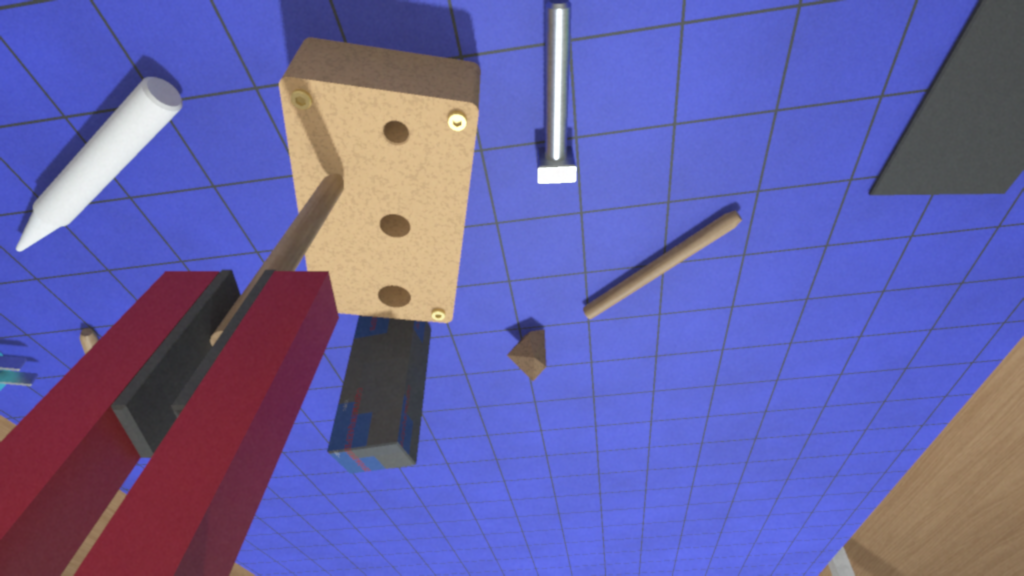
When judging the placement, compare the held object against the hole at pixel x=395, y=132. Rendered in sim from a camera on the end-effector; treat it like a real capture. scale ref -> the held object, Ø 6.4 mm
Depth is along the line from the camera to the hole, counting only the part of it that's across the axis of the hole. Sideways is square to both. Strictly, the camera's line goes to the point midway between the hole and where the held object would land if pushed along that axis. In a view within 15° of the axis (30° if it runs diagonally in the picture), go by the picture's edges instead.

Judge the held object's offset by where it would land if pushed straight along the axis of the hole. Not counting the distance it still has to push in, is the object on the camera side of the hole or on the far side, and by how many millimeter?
On the far side, 21.4 mm.
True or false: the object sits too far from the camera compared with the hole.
True
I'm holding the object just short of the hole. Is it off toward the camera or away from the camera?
It's off away from the camera.
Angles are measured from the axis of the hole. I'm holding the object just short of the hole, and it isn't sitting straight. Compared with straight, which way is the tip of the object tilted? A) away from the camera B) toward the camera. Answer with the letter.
A
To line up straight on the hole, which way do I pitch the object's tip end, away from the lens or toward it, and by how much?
Toward the lens, 11°
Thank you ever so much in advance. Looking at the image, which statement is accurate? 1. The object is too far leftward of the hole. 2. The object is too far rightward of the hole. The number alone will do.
1
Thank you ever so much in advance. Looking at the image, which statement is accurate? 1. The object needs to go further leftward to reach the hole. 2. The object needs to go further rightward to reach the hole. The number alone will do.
2
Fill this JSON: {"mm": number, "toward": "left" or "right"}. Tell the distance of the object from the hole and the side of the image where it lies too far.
{"mm": 11.8, "toward": "left"}
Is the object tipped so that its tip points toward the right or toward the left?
Its tip points toward the right.
